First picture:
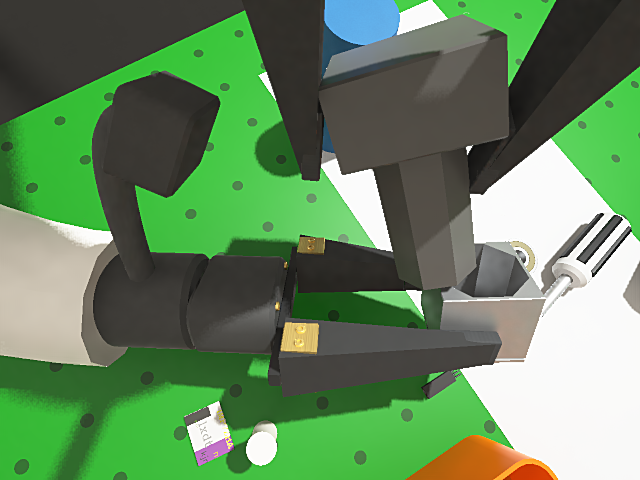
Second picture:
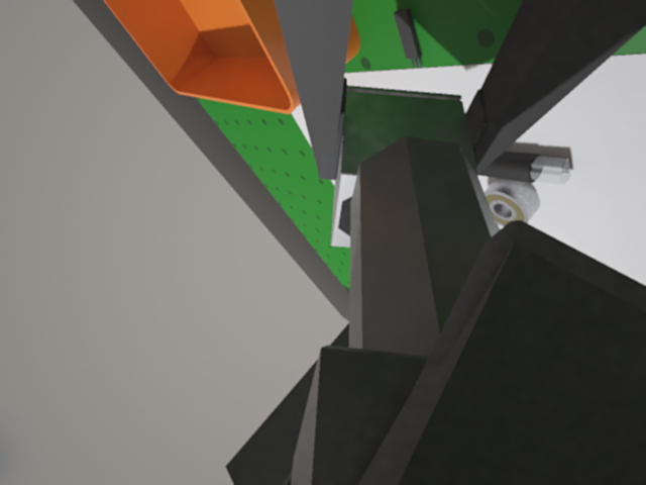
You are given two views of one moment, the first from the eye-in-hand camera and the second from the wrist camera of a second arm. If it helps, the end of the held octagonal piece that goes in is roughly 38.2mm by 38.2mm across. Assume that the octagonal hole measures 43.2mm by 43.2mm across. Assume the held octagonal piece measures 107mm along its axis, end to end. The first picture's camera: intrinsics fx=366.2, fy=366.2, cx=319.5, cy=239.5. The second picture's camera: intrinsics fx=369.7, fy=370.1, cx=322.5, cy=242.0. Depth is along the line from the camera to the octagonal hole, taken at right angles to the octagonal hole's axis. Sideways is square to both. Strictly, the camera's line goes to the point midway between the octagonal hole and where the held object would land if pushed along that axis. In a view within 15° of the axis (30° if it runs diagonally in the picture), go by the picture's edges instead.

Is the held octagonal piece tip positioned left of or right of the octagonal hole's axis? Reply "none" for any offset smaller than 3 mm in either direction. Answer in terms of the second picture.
right

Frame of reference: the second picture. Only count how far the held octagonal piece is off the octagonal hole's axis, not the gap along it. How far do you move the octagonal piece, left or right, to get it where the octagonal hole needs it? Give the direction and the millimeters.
6.6 mm left

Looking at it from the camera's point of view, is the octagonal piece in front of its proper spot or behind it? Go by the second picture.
front

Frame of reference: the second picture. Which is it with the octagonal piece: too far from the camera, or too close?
Too close to the camera, 22.2 mm.

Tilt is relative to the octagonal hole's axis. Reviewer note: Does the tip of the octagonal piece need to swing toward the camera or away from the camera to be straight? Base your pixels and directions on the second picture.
The tip needs to swing 11° toward the camera.
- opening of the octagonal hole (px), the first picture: [479, 268]
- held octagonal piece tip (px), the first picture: [434, 263]
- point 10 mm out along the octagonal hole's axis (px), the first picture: [482, 253]
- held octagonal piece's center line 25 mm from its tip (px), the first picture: [428, 225]
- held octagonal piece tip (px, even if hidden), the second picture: [412, 189]
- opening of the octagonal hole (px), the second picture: [395, 219]
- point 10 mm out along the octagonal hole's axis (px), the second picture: [396, 241]
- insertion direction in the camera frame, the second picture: [0.06, -0.85, 0.53]
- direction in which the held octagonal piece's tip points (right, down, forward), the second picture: [0.06, -0.73, 0.69]
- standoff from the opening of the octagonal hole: 4.0 mm
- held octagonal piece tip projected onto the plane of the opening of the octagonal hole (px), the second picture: [411, 180]
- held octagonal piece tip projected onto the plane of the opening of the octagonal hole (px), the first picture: [433, 269]
